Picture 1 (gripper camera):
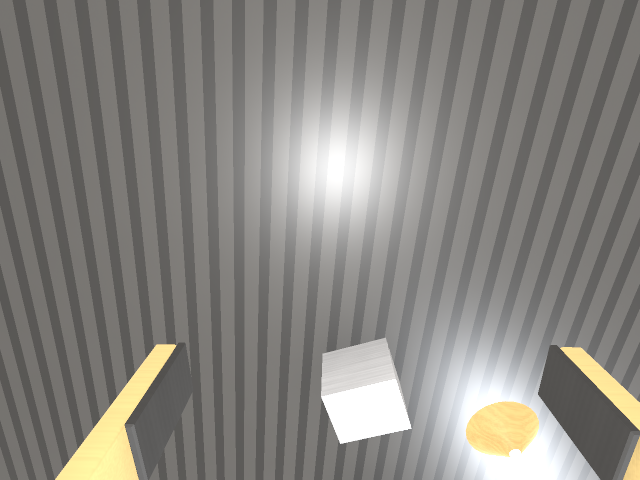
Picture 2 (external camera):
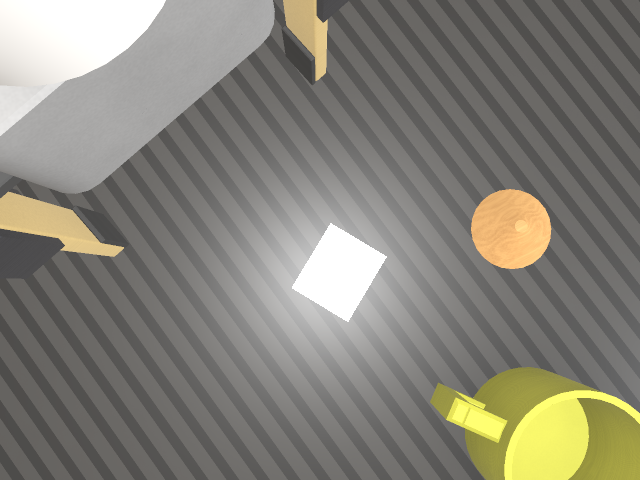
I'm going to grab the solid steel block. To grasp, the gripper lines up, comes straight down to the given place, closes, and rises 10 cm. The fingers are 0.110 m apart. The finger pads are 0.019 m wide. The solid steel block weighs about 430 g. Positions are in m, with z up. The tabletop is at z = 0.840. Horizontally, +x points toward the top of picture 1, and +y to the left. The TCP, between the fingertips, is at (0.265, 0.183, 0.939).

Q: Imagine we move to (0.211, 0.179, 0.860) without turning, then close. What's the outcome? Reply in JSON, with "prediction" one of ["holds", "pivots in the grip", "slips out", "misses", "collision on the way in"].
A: {"prediction": "slips out"}
